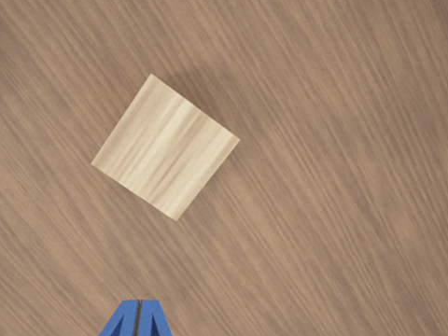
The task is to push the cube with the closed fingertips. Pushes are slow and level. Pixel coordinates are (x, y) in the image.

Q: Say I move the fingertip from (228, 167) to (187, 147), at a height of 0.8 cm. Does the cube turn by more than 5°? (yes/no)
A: no

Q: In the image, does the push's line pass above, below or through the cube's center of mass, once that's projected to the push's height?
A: Through it

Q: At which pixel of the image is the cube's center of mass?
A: (165, 143)

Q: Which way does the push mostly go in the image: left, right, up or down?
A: left
